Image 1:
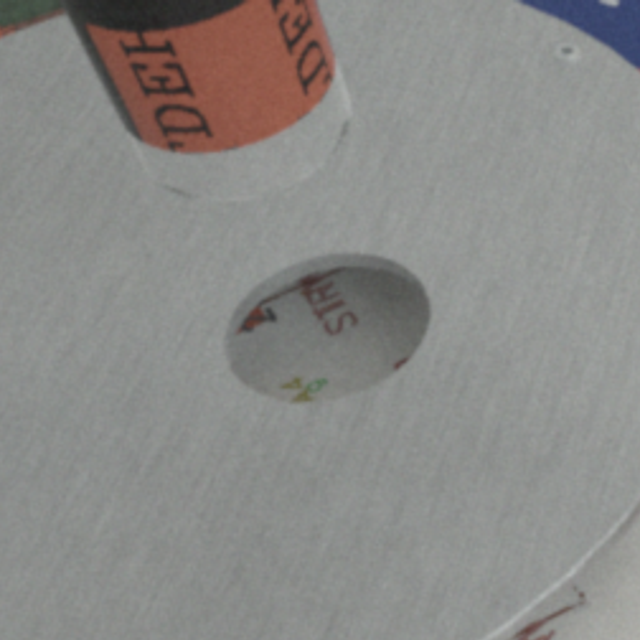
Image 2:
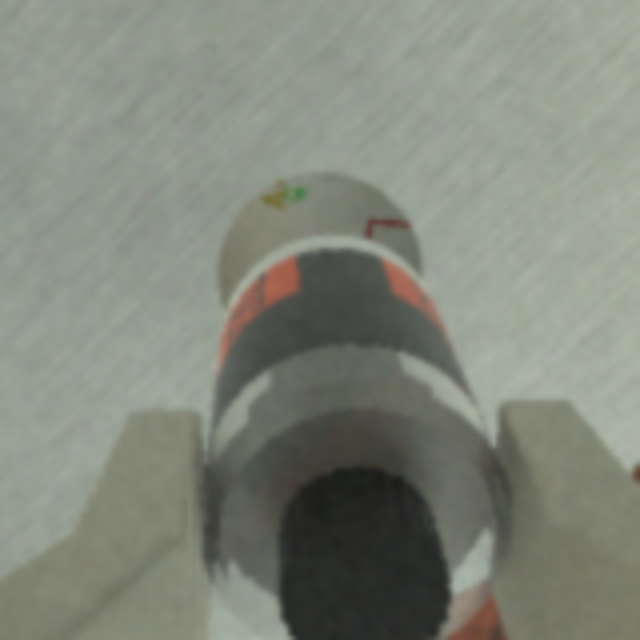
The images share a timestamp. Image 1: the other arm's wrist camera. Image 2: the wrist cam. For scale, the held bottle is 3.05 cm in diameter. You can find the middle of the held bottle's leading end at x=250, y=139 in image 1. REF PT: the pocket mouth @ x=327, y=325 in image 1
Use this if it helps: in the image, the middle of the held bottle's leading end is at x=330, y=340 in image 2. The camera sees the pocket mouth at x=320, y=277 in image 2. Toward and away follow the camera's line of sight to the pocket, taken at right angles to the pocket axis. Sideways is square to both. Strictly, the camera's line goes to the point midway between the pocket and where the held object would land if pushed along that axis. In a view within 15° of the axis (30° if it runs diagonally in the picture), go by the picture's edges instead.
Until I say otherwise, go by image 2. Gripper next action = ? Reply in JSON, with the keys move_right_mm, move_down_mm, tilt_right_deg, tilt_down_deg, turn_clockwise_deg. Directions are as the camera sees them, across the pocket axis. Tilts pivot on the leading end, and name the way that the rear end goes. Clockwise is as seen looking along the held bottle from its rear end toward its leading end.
{"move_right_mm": -0.2, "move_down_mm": 0.3, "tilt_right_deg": 0, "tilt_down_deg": 0, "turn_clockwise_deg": 0}
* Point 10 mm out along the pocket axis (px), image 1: x=308, y=280
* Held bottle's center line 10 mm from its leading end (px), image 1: x=226, y=79
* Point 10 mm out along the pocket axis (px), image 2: x=322, y=292
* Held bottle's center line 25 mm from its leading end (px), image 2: x=338, y=399
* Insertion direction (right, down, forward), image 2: [-0.01, -0.45, 0.89]
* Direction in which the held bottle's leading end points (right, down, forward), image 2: [0.00, -0.45, 0.90]
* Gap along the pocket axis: 37.1 mm
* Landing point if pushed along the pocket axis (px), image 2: x=321, y=275
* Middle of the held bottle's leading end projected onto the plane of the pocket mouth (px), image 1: x=327, y=323
